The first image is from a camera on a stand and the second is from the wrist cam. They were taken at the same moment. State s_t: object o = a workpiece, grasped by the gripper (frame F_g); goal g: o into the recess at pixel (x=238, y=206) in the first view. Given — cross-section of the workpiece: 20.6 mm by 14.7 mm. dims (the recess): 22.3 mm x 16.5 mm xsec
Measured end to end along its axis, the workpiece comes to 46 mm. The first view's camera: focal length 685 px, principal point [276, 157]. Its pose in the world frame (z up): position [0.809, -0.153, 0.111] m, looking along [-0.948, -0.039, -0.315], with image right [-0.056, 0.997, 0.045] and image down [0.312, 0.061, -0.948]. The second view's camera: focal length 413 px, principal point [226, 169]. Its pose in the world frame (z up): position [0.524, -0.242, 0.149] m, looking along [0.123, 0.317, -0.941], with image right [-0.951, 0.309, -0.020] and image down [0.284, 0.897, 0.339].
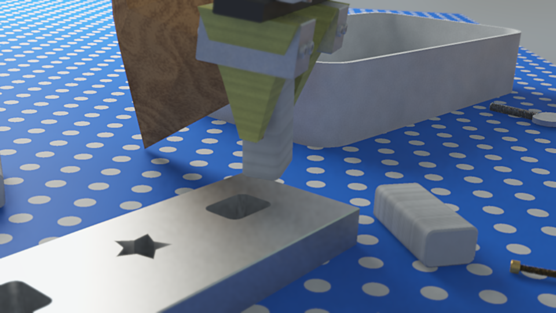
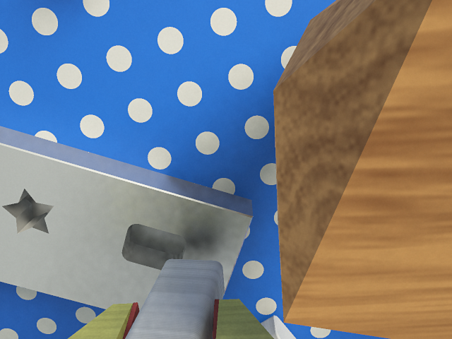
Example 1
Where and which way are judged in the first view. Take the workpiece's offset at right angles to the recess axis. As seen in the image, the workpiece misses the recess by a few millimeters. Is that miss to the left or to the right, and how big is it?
To the right, 10.3 mm
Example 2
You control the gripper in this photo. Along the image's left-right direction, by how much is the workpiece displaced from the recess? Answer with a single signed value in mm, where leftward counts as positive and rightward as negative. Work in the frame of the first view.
-10.3 mm
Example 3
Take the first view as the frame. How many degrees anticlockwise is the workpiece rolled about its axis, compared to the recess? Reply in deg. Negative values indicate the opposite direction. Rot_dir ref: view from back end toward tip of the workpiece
+21
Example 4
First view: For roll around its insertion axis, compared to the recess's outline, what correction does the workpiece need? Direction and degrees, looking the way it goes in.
Clockwise 21°
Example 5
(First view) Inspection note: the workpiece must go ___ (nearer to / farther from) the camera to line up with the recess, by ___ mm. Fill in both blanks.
Nearer to, 13.2 mm
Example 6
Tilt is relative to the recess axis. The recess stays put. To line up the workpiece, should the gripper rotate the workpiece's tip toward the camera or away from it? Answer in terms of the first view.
Rotate the tip 8° toward the camera.
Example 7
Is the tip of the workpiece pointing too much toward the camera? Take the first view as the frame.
No
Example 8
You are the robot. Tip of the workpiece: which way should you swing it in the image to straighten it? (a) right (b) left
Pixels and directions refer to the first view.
b
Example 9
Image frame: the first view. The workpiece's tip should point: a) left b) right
a
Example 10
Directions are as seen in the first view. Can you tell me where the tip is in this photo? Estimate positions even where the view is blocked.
[267, 167]
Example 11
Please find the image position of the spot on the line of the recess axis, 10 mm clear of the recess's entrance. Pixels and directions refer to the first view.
[239, 180]
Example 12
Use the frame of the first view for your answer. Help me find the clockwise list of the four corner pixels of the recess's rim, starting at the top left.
[201, 208], [241, 192], [275, 204], [235, 221]
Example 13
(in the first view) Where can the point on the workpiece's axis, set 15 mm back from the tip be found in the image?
[268, 131]
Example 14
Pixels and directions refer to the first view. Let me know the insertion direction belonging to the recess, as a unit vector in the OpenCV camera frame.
[-0.05, 0.95, 0.32]
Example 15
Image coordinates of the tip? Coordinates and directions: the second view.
[195, 276]
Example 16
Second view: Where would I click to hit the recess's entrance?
[154, 248]
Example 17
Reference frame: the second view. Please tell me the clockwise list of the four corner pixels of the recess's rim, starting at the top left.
[129, 221], [188, 238], [177, 274], [119, 258]
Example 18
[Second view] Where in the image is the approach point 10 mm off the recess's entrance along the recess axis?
[148, 263]
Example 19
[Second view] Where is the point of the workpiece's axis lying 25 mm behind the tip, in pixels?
[175, 327]
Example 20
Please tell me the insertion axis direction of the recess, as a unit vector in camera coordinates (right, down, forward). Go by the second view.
[0.02, -0.34, 0.94]
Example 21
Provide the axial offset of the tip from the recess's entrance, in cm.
1.09 cm
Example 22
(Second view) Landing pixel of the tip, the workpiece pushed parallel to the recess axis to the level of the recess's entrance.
[197, 259]
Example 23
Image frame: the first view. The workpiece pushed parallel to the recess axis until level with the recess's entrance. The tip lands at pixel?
[266, 193]
